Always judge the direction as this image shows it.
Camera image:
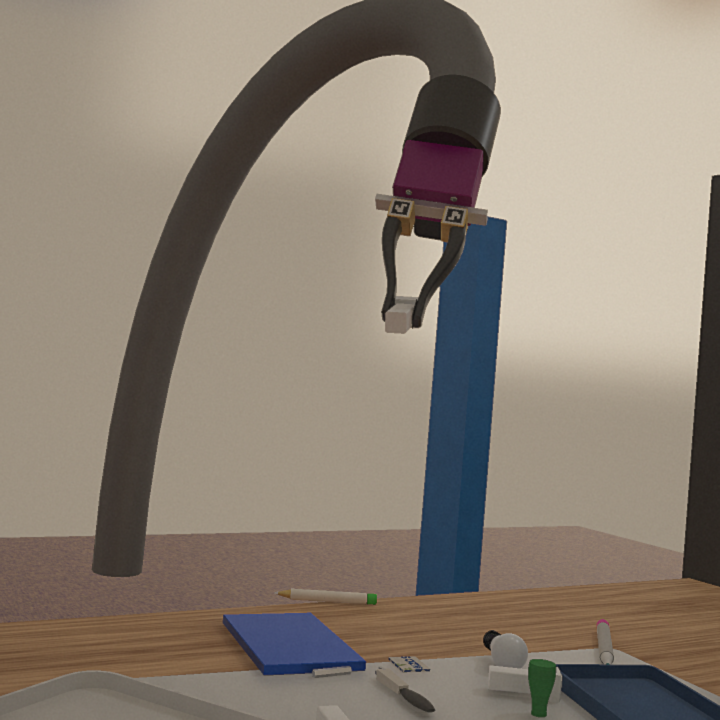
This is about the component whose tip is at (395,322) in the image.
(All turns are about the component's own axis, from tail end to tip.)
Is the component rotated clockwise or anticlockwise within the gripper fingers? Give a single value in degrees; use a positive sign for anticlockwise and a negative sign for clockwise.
6
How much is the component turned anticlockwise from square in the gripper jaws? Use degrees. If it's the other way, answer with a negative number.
6
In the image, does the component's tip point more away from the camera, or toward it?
toward
